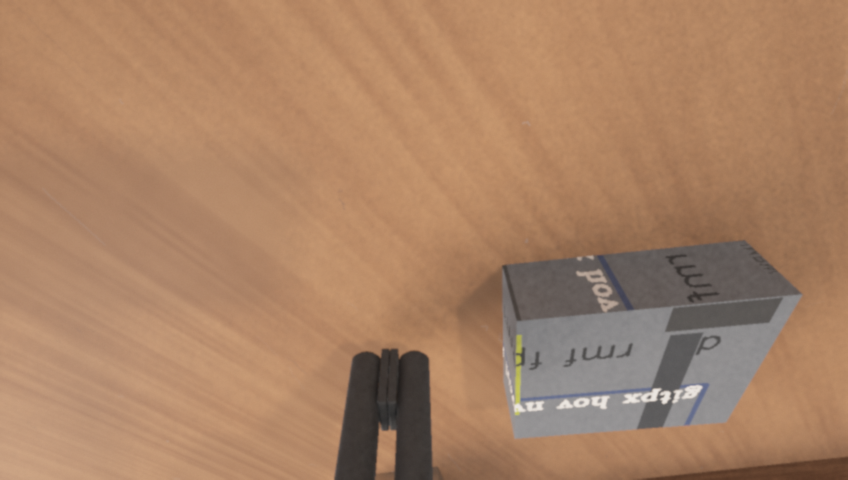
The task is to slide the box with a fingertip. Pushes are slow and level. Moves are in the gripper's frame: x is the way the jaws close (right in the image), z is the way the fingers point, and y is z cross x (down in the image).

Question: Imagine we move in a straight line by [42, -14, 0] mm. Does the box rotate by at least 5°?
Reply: Yes.

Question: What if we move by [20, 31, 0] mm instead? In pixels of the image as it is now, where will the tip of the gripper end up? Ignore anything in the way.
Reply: [453, 415]
